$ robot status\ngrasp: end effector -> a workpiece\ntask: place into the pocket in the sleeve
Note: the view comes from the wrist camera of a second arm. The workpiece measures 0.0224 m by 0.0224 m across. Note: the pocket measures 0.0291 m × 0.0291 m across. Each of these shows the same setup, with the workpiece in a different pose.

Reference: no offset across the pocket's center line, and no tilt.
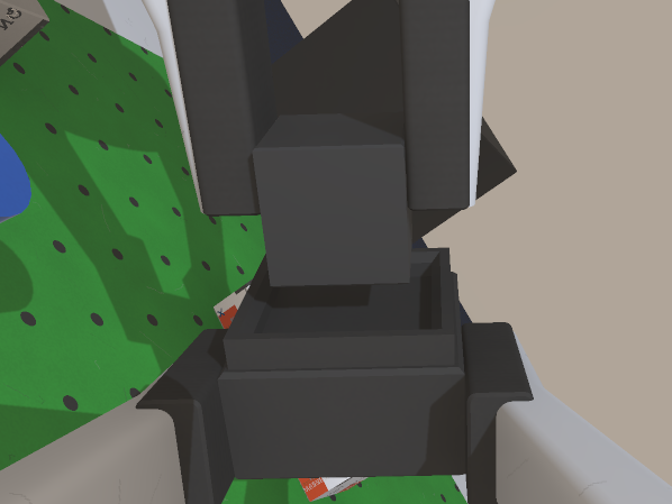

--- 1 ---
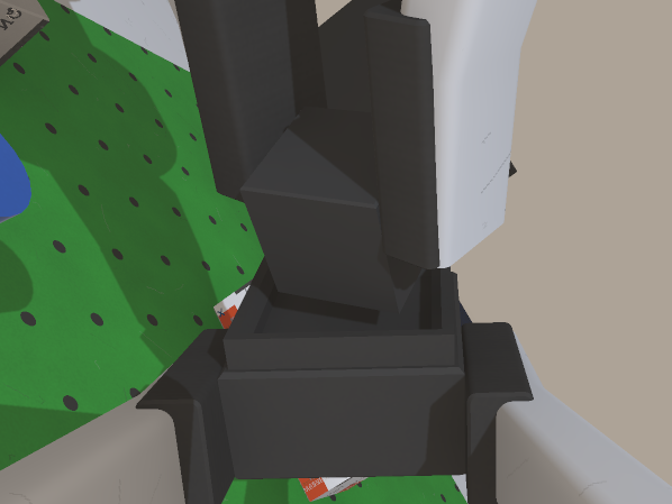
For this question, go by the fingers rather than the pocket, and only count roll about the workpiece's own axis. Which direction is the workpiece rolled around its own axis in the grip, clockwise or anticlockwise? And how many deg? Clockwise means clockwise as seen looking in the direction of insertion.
15° anticlockwise

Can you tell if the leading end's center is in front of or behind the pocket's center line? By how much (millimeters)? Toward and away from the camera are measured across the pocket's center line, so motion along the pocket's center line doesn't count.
1 mm behind

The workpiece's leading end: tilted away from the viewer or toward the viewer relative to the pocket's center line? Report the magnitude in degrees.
19° away

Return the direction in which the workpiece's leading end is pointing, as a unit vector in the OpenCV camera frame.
[0.12, 0.66, 0.74]

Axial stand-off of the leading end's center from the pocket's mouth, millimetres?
5 mm

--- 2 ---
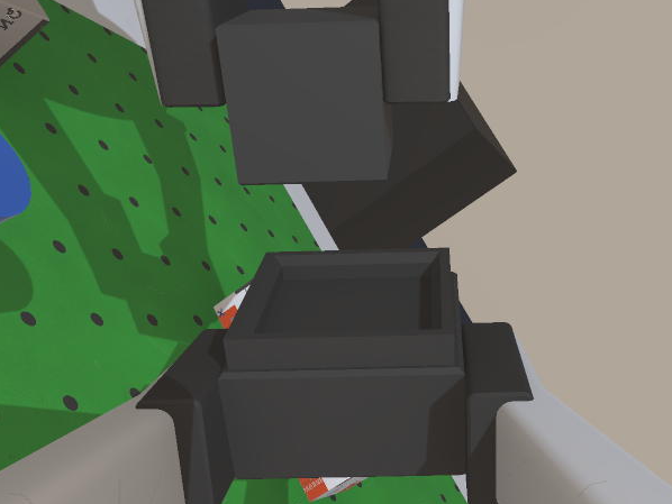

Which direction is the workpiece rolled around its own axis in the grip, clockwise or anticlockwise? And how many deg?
3° anticlockwise

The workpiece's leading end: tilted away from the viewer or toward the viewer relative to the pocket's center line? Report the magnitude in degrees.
0°

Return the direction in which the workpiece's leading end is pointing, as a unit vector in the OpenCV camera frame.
[0.03, 0.89, 0.46]

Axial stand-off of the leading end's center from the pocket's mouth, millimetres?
23 mm

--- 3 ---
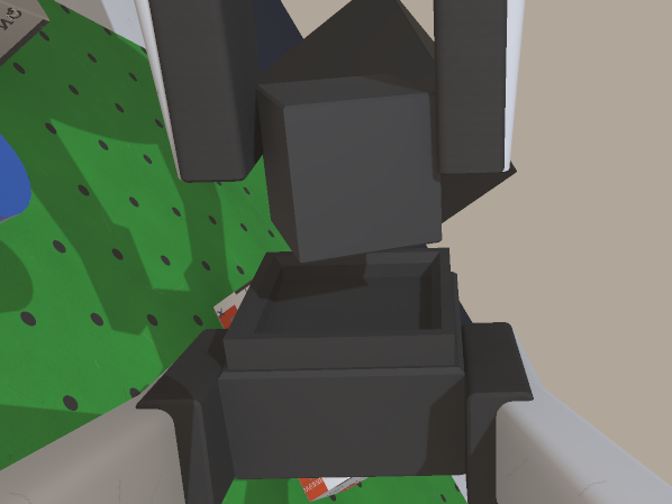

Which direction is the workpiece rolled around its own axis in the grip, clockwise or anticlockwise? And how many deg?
21° anticlockwise

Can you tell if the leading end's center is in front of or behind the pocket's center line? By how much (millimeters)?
6 mm in front

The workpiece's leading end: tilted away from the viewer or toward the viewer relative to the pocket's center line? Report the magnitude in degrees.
2° toward

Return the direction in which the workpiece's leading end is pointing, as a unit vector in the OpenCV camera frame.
[0.03, 0.90, 0.44]

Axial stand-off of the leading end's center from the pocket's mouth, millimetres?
13 mm
